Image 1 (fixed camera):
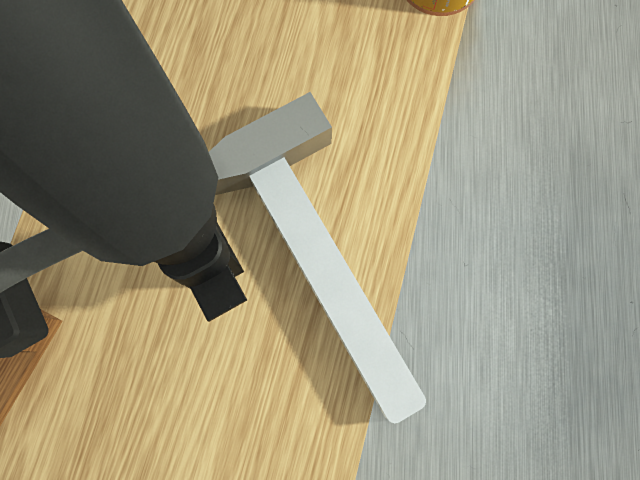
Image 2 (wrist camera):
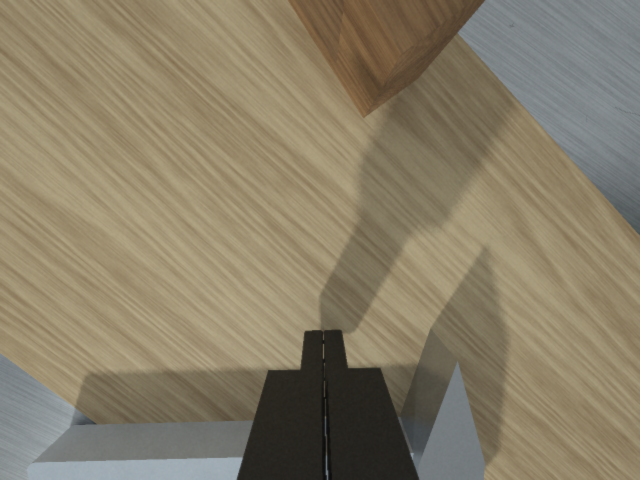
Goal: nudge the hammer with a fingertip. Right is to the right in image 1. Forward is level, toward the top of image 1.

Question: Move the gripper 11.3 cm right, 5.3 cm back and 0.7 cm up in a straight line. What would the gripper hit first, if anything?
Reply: The hammer
